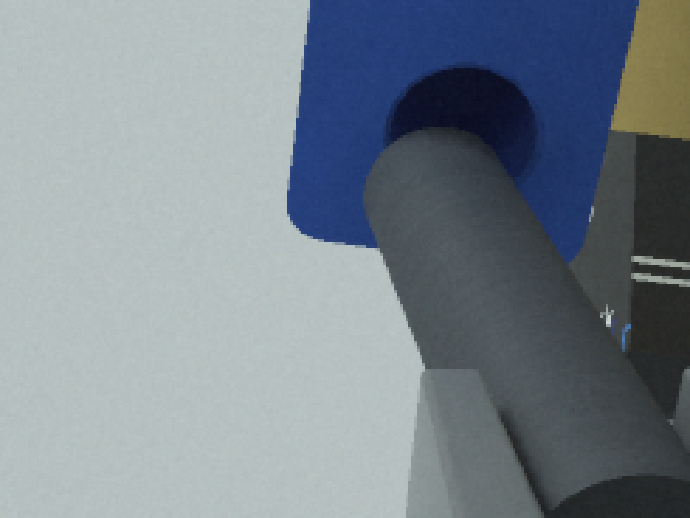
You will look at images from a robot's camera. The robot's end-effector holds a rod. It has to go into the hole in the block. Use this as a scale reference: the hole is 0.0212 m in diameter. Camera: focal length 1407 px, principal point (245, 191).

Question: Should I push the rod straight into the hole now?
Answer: Not yet. Swing the rod's tail end 12° to the left, pivoting on its tip. Shift the rod 4.4 mm to the right and 7.3 mm nearer to the camera. Then push it straight in.
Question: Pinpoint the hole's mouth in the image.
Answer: (463, 137)
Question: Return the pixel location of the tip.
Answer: (434, 193)
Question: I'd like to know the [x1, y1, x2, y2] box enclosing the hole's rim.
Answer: [390, 69, 537, 202]
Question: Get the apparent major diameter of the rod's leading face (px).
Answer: 144 px
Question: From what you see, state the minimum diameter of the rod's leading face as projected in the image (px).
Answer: 127 px
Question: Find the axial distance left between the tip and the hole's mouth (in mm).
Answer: 3.3 mm
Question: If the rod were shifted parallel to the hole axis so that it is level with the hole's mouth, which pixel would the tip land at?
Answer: (434, 183)
